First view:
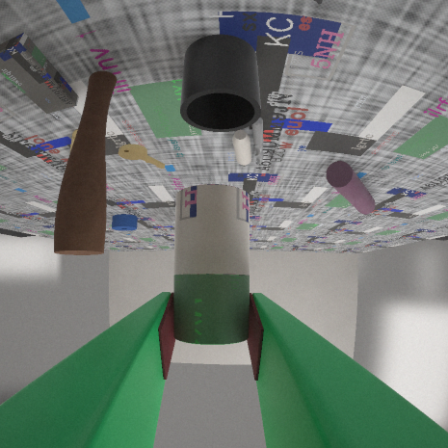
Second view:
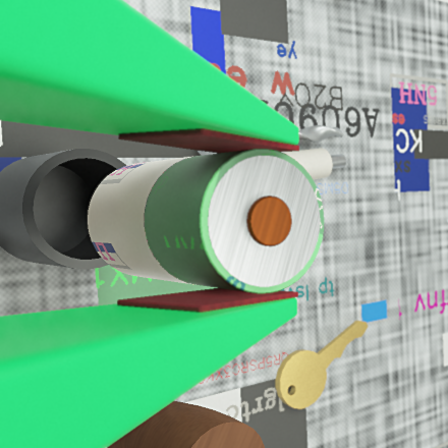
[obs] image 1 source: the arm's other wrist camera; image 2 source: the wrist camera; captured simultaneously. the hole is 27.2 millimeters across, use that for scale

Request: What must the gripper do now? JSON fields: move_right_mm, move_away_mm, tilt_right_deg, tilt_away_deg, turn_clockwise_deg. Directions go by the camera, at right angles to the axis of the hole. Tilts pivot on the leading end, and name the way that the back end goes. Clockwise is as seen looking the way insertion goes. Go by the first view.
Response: {"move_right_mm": 2.8, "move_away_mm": 1.6, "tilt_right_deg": 0, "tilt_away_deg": 1, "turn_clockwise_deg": 0}
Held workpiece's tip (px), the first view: (212, 195)
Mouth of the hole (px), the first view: (220, 112)
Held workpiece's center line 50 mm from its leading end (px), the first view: (211, 337)
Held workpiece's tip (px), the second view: (145, 219)
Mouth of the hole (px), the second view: (88, 208)
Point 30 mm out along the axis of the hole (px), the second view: (138, 208)
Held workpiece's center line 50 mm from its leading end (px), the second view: (267, 221)
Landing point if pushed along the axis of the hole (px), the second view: (82, 219)
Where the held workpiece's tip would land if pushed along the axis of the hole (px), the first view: (213, 110)
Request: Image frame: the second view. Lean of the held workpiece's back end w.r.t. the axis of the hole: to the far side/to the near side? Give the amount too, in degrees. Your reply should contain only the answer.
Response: Near side, 1 degree
